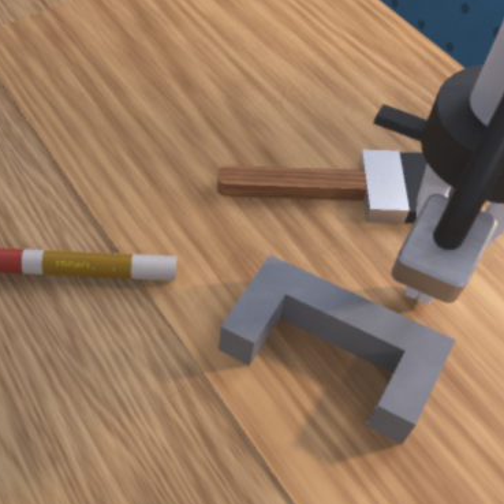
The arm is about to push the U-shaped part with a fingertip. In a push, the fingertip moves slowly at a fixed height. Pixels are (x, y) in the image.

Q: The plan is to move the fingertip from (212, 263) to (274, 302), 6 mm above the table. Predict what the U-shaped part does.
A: It slides along with almost no turn.
